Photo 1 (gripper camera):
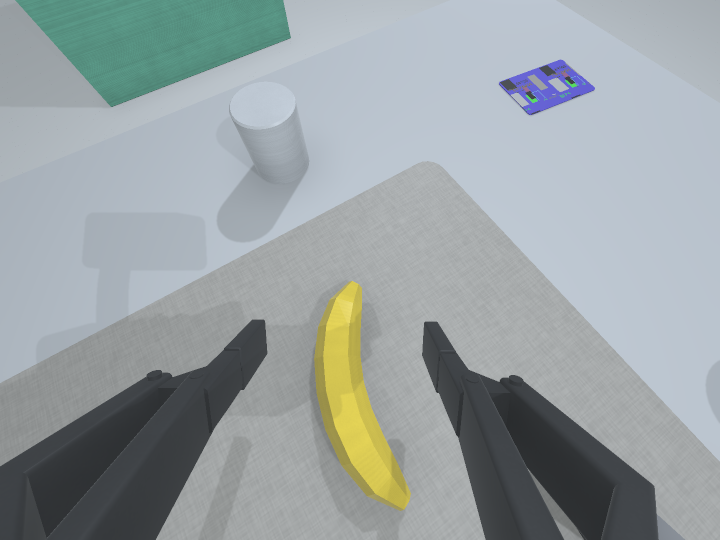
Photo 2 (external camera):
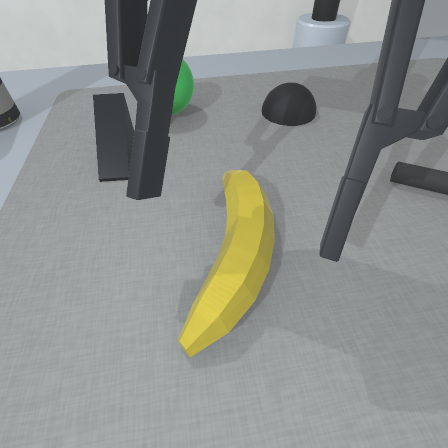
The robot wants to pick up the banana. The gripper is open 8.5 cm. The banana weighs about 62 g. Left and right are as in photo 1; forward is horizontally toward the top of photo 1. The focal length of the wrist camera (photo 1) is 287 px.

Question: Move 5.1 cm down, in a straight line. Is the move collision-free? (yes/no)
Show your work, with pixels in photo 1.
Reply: Path of the gripper's tip: (344, 338) to (348, 349)
Height above the table: 5.1 cm to 0.0 cm
After 4.6 cm, a finger hits the table at (418, 362).
Answer: no

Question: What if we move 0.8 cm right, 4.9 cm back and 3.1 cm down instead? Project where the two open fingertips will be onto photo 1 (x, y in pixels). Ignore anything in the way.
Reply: (286, 430) and (433, 433)

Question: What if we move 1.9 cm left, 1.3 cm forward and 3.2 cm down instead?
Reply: (255, 325) and (383, 327)

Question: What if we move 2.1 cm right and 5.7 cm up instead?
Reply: (274, 311) and (510, 314)

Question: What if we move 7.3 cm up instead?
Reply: (194, 299) and (469, 302)

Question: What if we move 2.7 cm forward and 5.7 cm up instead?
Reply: (231, 246) and (445, 247)

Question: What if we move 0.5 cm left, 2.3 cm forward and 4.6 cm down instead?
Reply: (282, 315) and (400, 317)

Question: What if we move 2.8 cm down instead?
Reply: (280, 344) and (414, 346)
